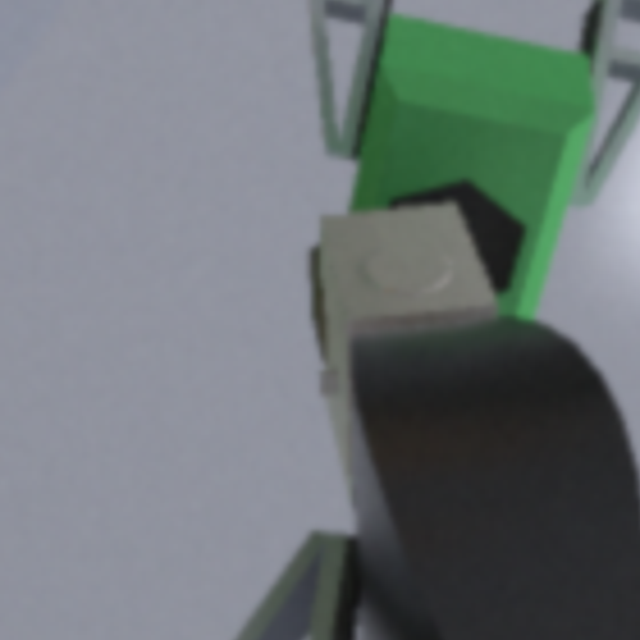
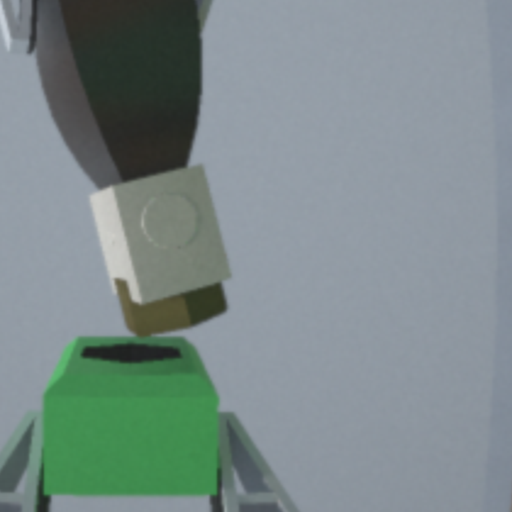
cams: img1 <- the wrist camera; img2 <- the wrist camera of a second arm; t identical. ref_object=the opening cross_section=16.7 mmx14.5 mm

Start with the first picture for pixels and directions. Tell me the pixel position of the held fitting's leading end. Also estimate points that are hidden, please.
[377, 273]
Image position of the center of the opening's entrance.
[450, 246]
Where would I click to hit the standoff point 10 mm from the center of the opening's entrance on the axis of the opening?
[447, 299]
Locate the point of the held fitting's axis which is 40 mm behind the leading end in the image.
[468, 553]
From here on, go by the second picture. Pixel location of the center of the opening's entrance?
[131, 352]
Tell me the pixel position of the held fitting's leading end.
[177, 322]
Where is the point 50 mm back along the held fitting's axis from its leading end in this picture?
[97, 5]
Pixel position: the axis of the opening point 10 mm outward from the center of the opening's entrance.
[131, 286]
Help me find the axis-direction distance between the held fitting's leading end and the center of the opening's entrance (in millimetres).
4.2 mm
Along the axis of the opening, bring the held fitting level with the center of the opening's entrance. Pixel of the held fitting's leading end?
[177, 349]
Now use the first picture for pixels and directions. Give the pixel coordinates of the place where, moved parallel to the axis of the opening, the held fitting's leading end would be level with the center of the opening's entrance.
[380, 251]
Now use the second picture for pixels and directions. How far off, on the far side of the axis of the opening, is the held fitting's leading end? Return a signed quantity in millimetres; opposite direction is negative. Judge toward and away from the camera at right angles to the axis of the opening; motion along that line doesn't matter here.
2.6
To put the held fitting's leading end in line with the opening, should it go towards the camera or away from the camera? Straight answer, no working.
towards
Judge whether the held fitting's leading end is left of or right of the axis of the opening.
right
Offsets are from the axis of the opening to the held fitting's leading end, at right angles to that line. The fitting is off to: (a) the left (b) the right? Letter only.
b
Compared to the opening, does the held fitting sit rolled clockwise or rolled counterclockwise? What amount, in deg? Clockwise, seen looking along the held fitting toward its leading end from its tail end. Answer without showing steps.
counterclockwise, 11°
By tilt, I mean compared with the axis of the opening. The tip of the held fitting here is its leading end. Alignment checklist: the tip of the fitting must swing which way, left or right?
left
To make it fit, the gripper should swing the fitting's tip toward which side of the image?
Left
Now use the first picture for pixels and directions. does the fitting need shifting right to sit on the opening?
yes
